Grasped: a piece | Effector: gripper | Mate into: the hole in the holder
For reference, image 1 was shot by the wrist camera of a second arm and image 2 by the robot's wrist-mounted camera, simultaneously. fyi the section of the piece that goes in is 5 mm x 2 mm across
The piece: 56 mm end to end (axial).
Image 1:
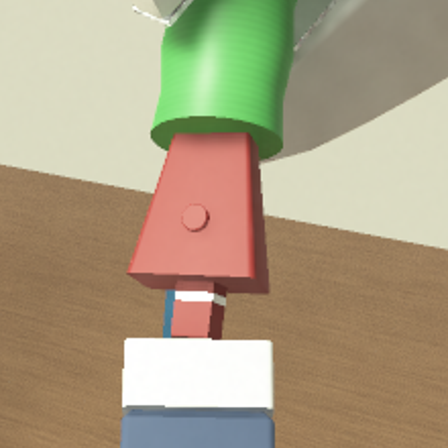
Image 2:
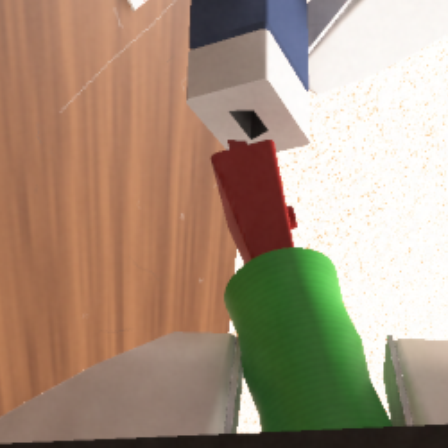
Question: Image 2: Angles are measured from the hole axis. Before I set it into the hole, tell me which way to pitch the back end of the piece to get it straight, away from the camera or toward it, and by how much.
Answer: Away from the camera by 13°
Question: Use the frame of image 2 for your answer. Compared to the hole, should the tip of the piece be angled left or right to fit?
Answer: Right.
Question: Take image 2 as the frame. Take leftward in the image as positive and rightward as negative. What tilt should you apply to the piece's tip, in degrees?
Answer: -13°
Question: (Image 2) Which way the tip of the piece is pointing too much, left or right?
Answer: It points too much to the left.
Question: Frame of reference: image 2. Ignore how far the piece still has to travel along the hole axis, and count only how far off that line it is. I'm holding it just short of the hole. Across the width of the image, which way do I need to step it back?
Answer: To the right.
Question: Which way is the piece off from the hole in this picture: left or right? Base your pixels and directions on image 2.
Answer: left
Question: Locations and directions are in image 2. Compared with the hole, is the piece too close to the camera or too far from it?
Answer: Too far
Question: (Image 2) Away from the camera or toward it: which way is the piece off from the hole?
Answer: away
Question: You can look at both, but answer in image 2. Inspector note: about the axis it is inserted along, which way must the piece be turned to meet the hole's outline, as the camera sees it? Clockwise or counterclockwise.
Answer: counterclockwise
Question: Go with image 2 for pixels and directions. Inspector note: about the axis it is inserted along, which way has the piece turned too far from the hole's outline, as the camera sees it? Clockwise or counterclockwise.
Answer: clockwise
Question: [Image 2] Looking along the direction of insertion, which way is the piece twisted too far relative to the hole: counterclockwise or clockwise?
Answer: clockwise
